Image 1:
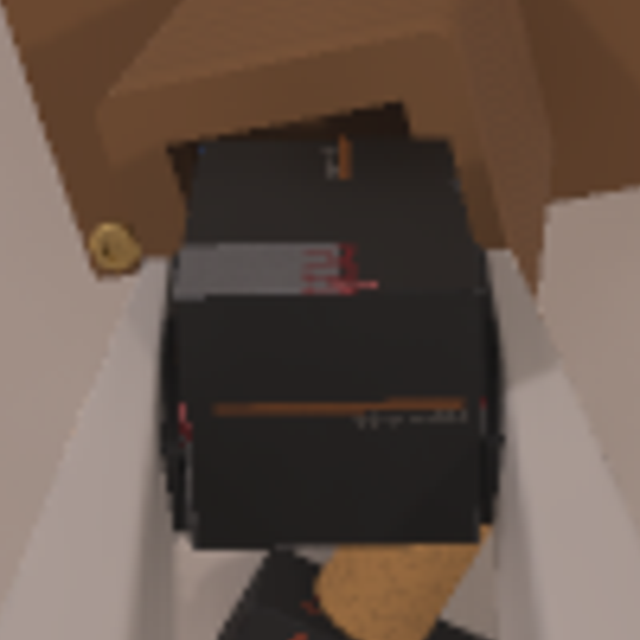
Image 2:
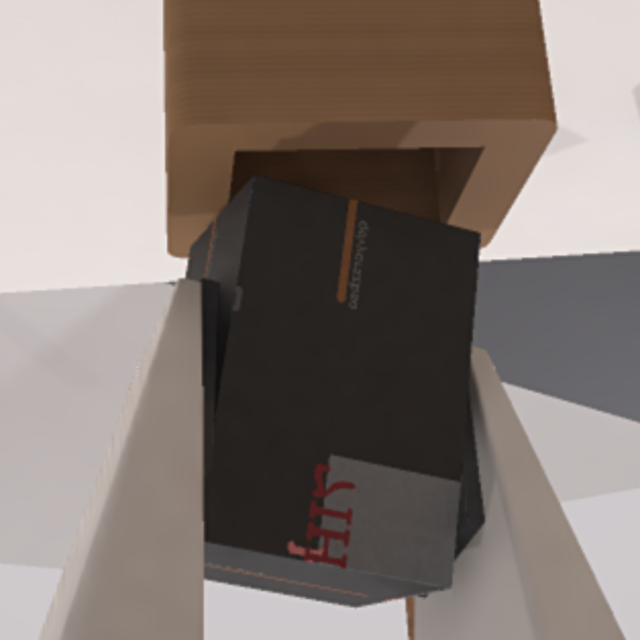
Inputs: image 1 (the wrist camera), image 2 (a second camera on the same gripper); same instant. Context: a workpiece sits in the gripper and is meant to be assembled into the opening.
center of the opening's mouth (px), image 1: [315, 234]
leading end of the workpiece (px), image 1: [327, 252]
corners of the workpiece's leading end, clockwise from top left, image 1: [200, 141], [448, 135], [447, 355], [212, 361]
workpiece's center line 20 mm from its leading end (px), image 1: [330, 349]
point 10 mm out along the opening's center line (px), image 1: [295, 282]
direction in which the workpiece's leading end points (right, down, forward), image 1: [-0.01, -0.26, 0.96]
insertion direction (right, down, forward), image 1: [0.17, -0.31, 0.93]
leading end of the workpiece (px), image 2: [328, 239]
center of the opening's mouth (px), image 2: [346, 195]
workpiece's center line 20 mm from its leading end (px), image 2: [302, 437]
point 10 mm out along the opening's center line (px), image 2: [353, 290]
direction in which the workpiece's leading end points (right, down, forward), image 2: [0.13, -0.89, 0.44]
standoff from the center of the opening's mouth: 5 mm
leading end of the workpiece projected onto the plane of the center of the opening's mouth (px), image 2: [325, 196]
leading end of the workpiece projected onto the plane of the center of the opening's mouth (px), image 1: [335, 231]
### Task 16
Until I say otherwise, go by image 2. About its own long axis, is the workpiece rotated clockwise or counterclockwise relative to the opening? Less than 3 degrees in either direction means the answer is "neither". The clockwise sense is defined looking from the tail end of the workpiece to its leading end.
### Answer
clockwise
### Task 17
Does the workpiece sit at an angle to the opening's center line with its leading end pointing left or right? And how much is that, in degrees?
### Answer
11 degrees right
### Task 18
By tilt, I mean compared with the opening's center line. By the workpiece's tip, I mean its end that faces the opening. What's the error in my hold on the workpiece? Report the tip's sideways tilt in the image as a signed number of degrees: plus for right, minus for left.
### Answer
11°
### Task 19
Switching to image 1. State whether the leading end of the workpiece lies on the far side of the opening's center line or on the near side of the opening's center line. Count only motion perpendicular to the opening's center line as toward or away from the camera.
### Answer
near side
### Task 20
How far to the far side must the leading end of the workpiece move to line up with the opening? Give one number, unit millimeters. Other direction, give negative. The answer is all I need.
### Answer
1
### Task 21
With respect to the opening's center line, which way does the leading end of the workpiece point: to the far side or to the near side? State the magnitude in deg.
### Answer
7 degrees to the far side
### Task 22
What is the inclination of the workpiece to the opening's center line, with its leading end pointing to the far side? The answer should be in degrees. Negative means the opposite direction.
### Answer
7
